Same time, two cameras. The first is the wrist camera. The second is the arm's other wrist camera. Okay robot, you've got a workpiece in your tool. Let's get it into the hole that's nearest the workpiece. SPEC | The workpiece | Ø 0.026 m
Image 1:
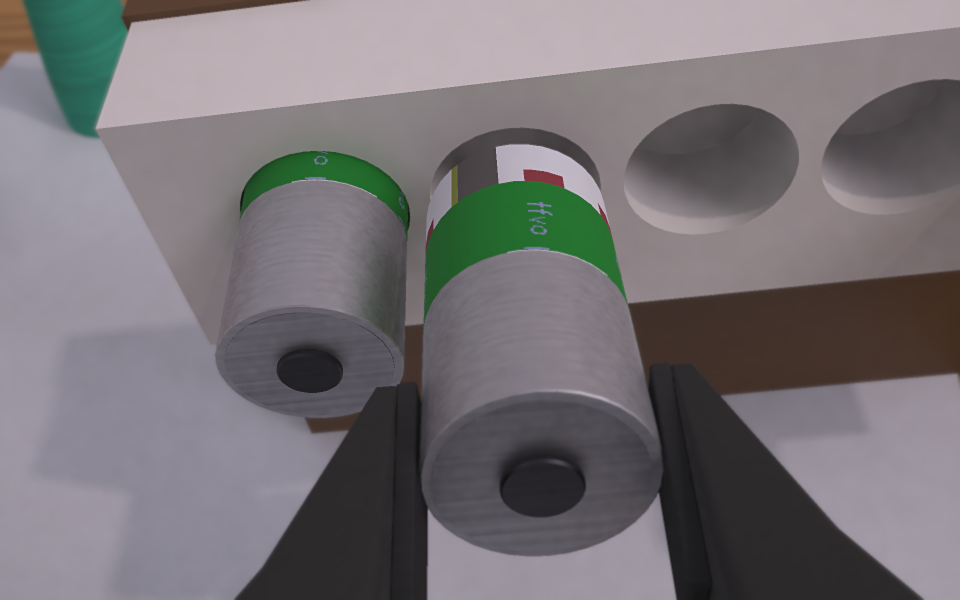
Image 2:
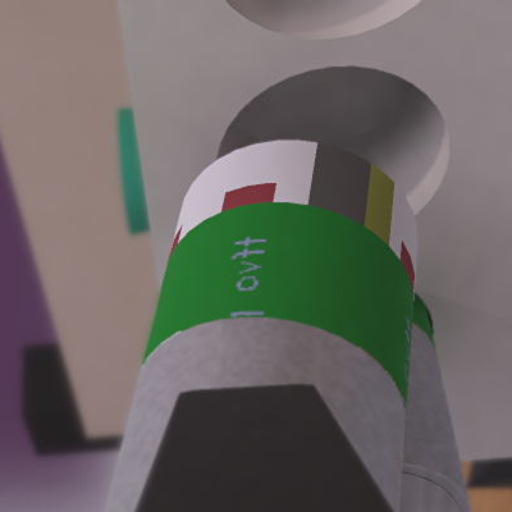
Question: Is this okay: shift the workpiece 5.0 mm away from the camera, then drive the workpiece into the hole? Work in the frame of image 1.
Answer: Not yet. Tilt the workpiece's rear end 11.5 deg away from the camera, pivoting on its leading end. Then make that move, and slide it straight in.
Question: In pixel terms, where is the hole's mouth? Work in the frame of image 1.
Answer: (515,194)
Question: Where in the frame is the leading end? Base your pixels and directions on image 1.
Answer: (515,222)
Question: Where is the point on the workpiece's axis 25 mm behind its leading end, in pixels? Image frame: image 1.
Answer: (526,331)
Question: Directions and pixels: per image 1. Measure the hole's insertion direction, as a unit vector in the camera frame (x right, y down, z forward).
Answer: [-0.03, -0.76, 0.65]
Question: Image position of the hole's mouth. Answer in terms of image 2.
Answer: (332,164)
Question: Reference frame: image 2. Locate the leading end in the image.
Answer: (297,234)
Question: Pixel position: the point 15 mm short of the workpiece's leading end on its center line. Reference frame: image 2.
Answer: (281,332)
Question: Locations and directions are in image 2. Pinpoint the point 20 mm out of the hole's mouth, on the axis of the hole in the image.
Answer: (353,287)
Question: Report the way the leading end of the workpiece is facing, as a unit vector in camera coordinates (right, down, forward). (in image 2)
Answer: [0.17, -0.74, 0.65]
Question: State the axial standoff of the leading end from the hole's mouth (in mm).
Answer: 11.1
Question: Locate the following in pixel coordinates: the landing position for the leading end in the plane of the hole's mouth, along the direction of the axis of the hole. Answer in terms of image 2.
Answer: (288,168)
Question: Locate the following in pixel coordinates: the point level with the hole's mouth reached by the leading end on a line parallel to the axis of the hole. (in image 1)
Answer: (512,170)
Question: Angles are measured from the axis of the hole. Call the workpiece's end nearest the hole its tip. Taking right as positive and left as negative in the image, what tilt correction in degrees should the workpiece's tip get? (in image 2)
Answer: -11.2°
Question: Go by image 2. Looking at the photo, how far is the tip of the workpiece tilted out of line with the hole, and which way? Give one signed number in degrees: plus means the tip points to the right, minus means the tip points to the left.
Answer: 11.2°
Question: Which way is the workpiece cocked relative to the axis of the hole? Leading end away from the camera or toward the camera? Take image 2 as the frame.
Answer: Away
